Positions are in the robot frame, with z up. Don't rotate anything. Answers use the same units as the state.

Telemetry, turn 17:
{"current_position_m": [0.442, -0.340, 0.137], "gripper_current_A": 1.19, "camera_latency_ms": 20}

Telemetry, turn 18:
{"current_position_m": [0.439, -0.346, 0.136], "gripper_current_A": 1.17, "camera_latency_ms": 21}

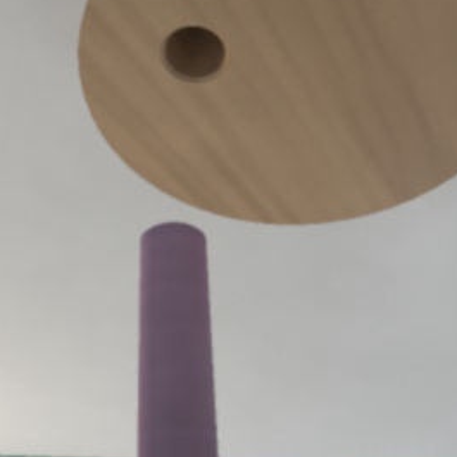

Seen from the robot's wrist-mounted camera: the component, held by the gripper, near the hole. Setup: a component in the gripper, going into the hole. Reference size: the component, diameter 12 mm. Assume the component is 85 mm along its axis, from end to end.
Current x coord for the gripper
0.439
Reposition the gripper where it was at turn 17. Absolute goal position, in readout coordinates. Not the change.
[0.442, -0.340, 0.137]
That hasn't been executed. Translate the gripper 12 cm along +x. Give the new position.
[0.559, -0.346, 0.136]
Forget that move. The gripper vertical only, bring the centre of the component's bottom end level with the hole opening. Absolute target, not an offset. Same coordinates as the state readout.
[0.439, -0.346, 0.093]
